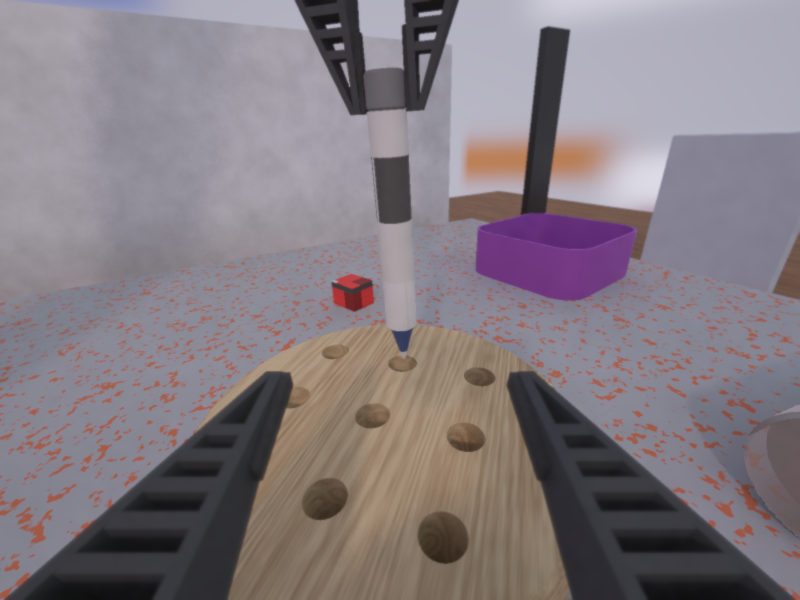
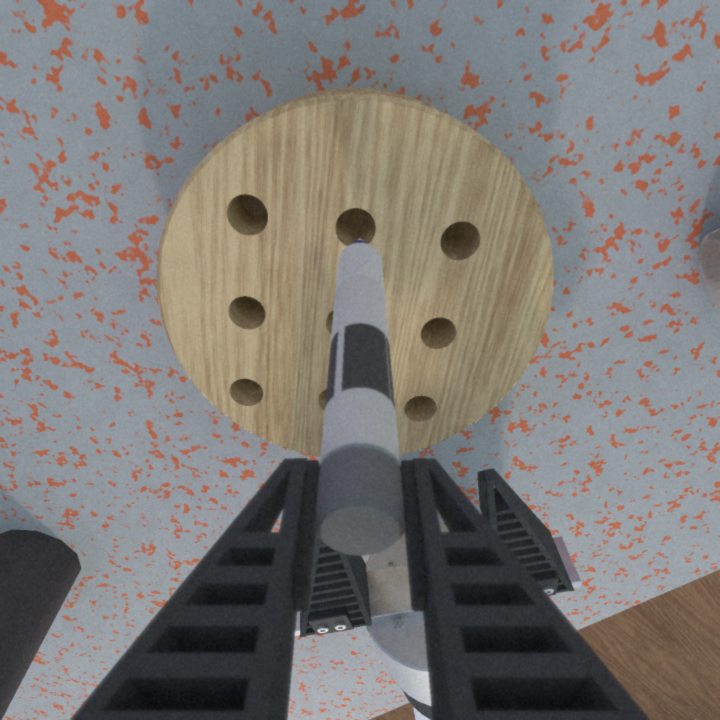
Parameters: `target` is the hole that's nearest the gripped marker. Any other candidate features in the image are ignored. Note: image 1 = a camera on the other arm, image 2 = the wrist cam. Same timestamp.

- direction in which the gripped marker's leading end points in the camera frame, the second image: [0.00, -0.57, 0.82]
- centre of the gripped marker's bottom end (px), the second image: (360, 240)
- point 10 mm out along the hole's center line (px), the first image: (401, 347)
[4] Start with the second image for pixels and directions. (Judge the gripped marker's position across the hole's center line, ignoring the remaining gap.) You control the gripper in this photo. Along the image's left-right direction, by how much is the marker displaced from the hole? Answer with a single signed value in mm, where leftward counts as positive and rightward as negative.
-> -1.5 mm
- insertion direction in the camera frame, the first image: [0.04, 0.91, 0.42]
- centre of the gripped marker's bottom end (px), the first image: (404, 357)
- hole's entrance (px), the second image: (355, 228)
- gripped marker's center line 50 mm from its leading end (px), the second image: (360, 305)
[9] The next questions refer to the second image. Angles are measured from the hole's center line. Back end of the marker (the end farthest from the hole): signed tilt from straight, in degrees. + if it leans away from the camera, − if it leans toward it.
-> 3°
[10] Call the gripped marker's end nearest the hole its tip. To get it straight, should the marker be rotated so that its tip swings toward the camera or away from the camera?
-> Away from the camera
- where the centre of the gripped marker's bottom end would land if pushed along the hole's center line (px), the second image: (359, 235)
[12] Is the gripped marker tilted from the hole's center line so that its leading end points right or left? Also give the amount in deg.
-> right, 1°
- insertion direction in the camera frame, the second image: [-0.01, -0.52, 0.85]
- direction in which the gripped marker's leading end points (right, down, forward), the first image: [0.06, 0.88, 0.47]
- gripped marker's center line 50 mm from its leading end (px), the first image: (397, 268)
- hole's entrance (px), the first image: (402, 363)
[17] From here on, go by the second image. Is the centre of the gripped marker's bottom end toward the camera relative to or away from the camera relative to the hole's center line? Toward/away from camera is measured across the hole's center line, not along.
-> away
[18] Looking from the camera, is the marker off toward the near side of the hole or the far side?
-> Far side
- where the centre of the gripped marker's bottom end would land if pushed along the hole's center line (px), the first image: (404, 366)
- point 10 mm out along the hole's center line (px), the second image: (355, 236)
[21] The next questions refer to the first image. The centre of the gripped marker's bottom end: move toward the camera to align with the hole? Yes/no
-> no
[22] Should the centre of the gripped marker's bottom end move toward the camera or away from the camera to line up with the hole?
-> away
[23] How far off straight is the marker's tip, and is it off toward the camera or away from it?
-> 3°, away from the camera
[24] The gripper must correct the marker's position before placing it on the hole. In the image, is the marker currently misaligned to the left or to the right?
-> To the right
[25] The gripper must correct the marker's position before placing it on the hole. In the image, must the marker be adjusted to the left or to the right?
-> To the left
